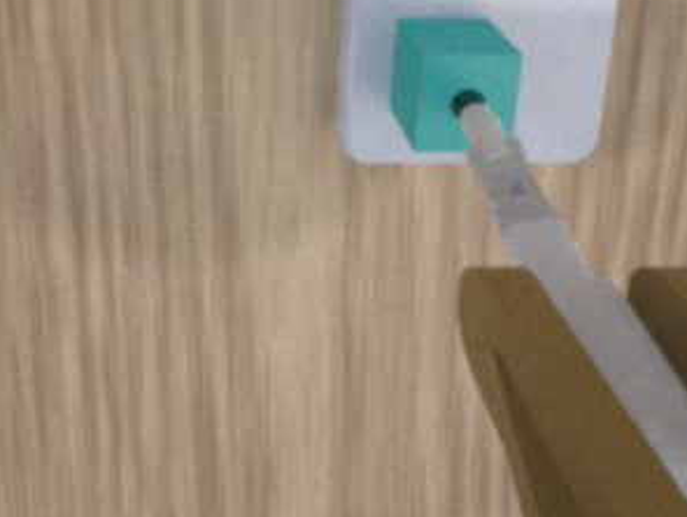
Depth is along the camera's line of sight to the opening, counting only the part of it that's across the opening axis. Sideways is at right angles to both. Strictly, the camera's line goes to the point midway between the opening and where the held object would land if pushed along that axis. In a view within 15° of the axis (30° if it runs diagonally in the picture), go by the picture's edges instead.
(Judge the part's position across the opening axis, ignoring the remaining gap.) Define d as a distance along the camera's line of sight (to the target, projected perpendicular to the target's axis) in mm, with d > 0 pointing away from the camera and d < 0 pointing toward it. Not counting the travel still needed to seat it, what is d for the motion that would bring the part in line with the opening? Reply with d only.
-1
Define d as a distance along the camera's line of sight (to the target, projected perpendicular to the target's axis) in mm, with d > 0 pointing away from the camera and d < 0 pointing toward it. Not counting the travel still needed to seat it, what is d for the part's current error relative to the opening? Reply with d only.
1
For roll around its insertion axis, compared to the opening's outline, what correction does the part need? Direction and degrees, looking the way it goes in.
Clockwise 18°
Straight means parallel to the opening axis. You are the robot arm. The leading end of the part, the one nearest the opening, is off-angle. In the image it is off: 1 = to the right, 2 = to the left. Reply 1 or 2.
1
